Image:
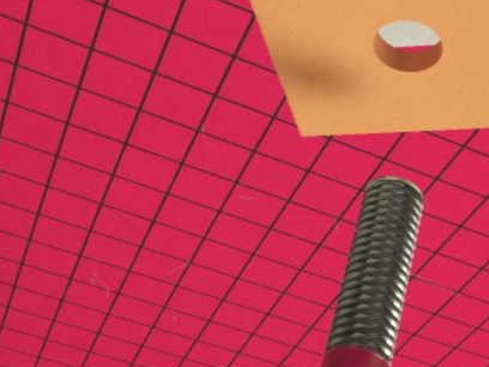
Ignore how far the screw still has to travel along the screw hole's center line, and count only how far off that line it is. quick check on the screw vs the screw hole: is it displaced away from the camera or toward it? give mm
away from the camera, 9.4 mm
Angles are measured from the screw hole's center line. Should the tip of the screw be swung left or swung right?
It should be swung left.
